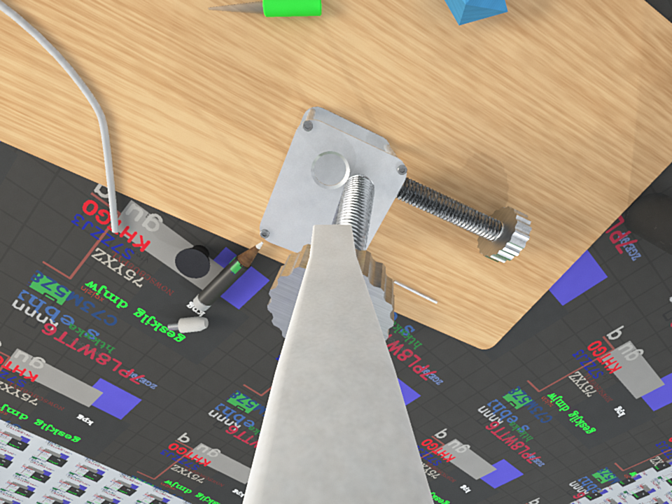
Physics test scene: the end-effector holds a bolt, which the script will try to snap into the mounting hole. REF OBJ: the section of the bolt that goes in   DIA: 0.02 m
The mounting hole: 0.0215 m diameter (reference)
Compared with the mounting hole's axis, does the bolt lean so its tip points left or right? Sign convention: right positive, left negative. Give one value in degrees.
10
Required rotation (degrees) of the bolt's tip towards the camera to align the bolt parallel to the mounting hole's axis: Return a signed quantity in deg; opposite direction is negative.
-5
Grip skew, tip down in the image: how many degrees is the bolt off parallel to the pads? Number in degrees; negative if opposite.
-6
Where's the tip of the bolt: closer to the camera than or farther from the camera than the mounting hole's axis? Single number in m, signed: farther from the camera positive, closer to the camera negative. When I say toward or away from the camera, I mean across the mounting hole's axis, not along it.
0.011
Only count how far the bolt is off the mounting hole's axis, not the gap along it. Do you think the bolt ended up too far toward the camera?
No
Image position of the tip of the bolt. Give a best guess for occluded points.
(359, 188)
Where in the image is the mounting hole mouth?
(330, 170)
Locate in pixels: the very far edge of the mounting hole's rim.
(332, 186)
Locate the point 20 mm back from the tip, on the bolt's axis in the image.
(356, 201)
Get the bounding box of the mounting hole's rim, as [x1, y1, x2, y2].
[313, 154, 346, 186]
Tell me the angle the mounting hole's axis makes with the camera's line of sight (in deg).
15
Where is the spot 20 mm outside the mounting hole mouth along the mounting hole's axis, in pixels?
(330, 179)
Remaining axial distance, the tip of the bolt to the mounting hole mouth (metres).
0.011 m
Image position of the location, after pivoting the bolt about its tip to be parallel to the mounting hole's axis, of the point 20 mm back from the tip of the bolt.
(362, 198)
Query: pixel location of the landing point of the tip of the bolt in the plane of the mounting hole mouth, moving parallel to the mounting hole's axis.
(358, 183)
